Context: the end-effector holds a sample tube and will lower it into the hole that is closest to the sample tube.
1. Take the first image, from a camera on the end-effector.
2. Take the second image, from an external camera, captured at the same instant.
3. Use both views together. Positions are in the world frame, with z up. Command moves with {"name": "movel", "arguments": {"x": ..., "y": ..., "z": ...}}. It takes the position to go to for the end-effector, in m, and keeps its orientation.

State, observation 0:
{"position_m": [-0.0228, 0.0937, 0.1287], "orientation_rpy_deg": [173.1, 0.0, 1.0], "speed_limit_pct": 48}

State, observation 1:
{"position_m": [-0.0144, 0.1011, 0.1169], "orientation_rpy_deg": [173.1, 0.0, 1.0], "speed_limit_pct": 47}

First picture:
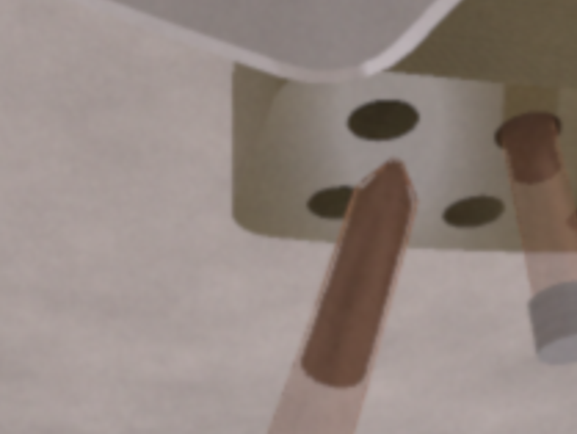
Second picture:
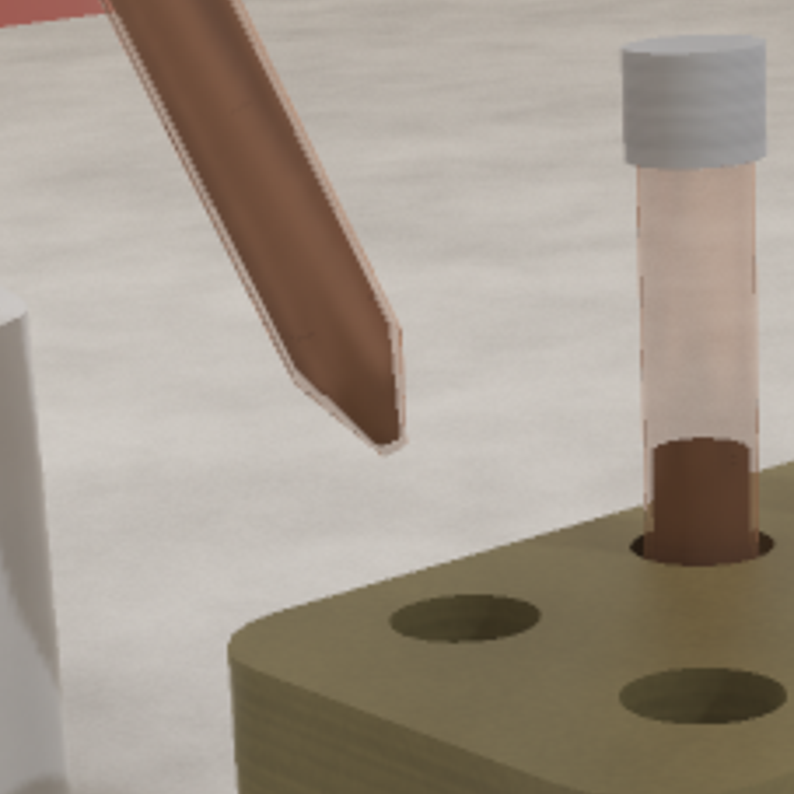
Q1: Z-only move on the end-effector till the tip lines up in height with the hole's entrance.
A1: {"name": "movel", "arguments": {"x": -0.0144, "y": 0.1011, "z": 0.1036}}
